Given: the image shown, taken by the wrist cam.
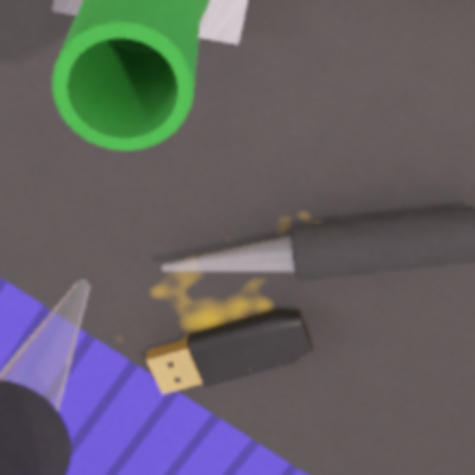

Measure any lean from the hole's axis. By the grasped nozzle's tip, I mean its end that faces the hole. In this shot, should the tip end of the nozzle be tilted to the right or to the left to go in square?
It should be tilted to the left.
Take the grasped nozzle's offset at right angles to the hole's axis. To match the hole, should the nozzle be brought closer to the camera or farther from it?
Closer
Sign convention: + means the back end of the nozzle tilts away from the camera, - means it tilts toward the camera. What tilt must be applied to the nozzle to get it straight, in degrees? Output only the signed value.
+8.8
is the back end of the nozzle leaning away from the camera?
no
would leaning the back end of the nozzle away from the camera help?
yes
